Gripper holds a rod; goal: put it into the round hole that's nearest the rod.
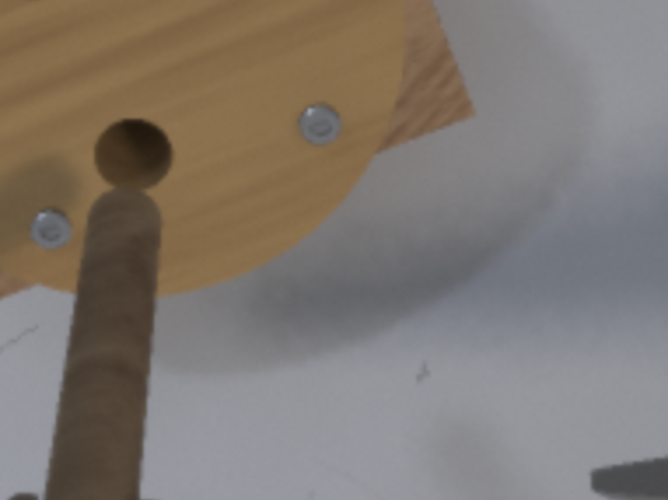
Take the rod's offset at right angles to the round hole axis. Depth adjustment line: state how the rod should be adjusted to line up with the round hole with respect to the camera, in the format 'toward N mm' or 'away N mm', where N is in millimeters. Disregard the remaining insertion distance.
away 3.4 mm
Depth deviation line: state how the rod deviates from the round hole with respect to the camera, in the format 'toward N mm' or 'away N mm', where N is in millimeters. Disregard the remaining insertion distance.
toward 3.4 mm
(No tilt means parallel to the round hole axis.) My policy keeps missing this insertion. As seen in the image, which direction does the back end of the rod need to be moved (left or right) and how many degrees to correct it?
Right, 1.7 degrees
